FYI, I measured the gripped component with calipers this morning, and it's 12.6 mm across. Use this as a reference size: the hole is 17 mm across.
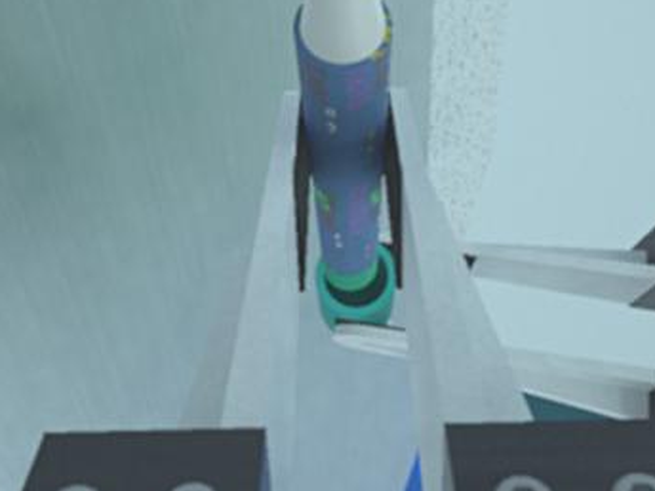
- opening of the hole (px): [355, 275]
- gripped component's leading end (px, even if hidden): [349, 264]
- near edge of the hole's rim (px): [356, 307]
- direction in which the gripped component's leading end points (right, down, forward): [0.03, 0.47, 0.88]
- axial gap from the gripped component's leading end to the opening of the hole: 27.4 mm
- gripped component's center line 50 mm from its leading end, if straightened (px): [347, 184]
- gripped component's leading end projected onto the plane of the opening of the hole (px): [350, 295]
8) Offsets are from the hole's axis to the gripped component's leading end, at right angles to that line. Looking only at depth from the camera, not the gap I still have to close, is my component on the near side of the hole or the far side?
It's on the near side.
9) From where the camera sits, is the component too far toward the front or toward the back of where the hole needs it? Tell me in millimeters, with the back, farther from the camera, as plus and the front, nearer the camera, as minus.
-5.2 mm
